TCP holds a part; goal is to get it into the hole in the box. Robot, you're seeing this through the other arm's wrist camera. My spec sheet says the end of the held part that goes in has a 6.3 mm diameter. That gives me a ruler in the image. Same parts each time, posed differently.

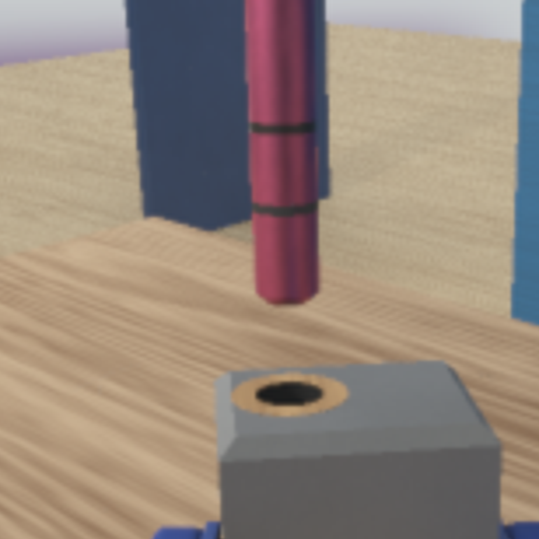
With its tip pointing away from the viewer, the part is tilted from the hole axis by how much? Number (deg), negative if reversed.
+0.1
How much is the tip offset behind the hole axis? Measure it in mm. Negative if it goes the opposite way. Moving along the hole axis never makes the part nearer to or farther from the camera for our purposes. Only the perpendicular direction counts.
0.0

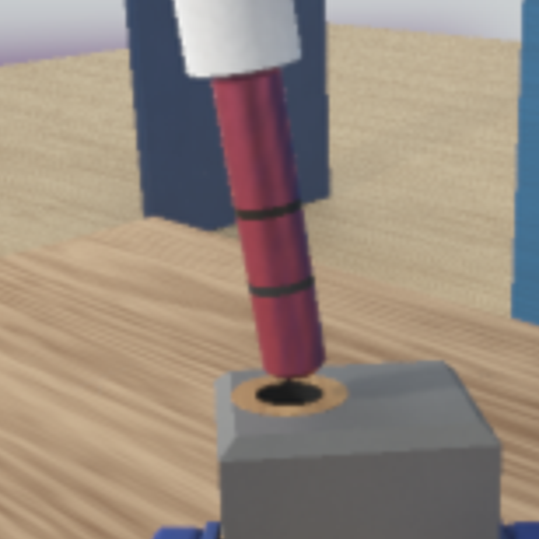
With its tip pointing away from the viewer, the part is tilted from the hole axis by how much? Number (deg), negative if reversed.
+2.6
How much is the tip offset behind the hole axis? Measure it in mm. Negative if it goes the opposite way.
-1.4

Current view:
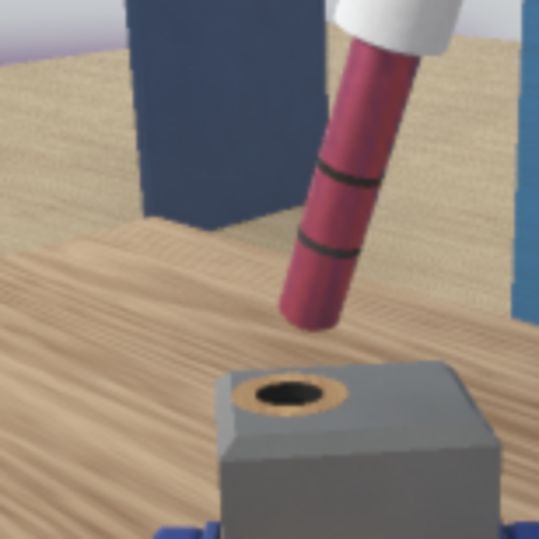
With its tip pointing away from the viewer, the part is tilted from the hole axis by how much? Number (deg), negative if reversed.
+13.6
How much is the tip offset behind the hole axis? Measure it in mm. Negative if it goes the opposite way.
+1.8

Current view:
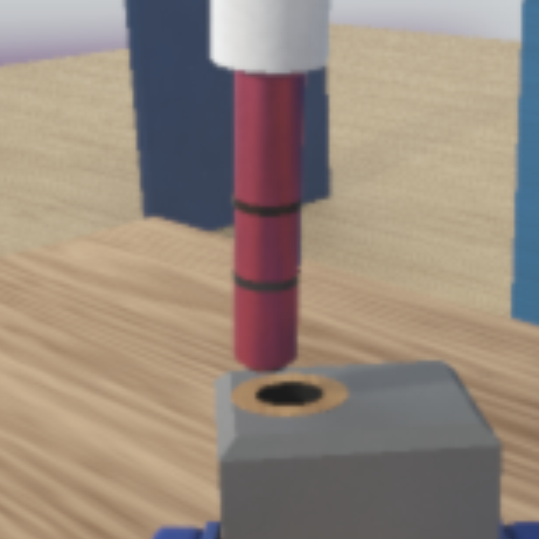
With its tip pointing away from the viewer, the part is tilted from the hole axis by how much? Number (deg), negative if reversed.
+7.5

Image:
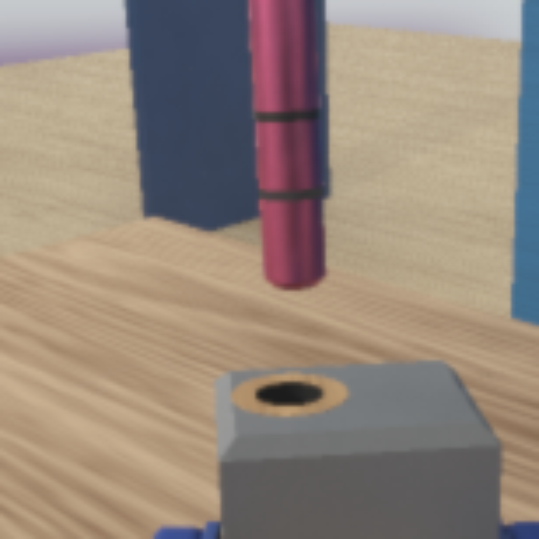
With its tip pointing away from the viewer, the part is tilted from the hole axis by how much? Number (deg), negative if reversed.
-3.1
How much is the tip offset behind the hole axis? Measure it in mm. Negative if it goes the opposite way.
+3.8

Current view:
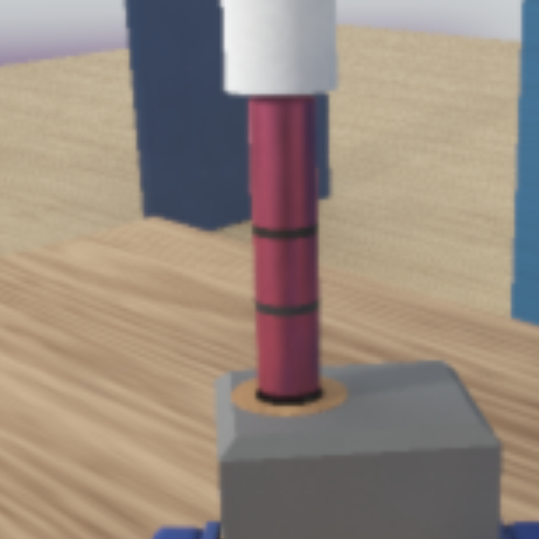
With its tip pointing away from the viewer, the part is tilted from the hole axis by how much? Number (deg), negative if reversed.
0.0
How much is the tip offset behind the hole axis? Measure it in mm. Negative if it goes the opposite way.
0.0

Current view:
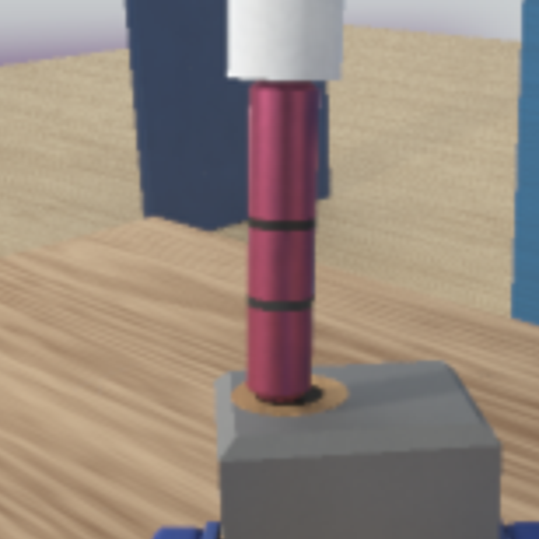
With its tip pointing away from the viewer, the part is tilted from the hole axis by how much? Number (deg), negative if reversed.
-3.1
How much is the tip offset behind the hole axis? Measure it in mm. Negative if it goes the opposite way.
-3.8
